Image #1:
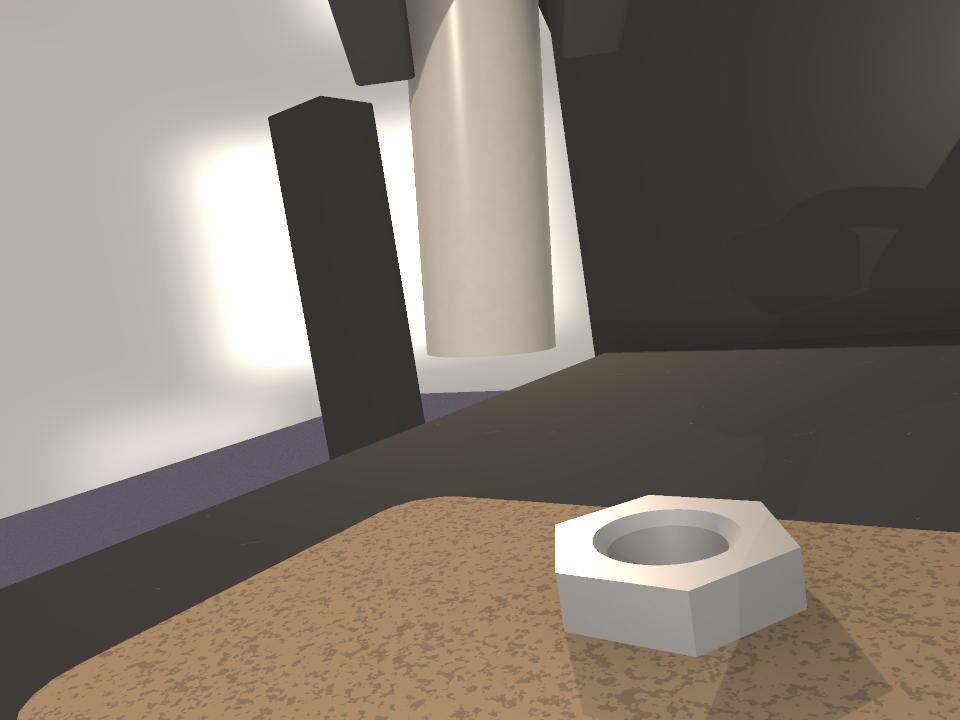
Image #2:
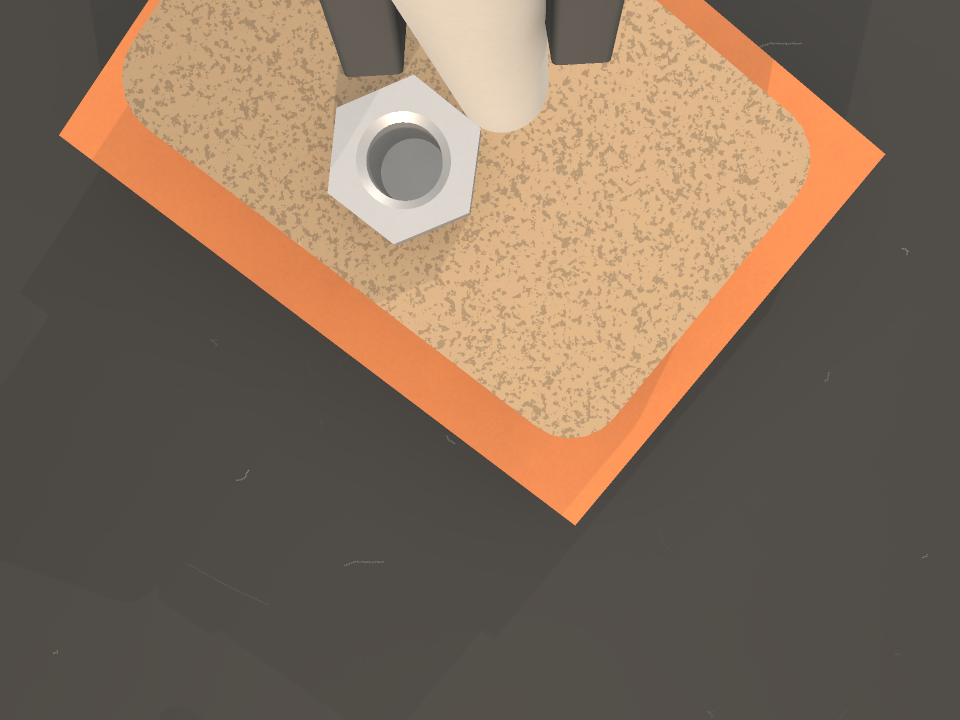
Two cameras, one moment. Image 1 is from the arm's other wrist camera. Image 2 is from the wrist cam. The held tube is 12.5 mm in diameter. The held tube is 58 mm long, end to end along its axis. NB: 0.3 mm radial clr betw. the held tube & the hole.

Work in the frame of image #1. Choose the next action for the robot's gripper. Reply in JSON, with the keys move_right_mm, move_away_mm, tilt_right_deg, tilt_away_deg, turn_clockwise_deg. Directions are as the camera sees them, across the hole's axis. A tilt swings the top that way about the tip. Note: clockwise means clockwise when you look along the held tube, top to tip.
{"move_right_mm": 15.0, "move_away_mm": 9.2, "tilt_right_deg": -5, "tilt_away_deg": -1, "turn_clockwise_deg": 0}
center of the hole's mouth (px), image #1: (665, 534)
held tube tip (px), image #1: (491, 349)
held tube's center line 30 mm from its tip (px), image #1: (471, 27)
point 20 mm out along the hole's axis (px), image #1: (642, 357)
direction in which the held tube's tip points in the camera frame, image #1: [0.06, 0.99, 0.11]
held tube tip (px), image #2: (502, 84)
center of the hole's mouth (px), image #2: (403, 160)
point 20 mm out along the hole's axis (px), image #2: (387, 143)
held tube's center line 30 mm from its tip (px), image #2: (480, 13)
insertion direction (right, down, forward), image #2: [0.01, -0.15, 0.99]
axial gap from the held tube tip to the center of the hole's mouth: 24 mm
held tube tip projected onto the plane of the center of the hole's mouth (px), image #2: (499, 117)
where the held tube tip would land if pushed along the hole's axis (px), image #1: (527, 584)
